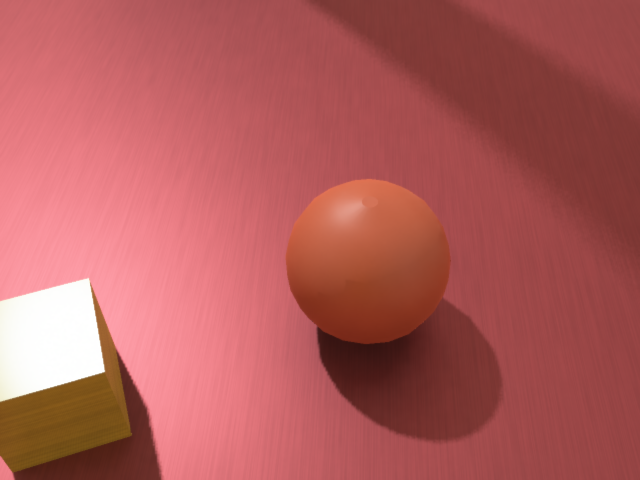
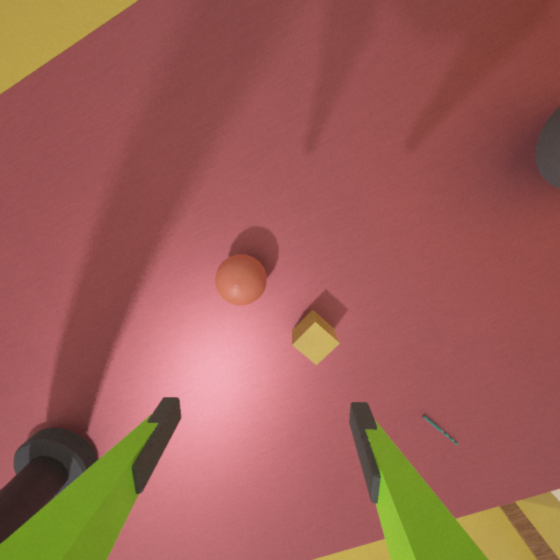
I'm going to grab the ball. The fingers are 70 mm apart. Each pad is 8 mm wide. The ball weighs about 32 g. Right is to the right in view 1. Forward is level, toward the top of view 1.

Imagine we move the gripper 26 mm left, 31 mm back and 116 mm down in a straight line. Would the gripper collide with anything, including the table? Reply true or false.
false
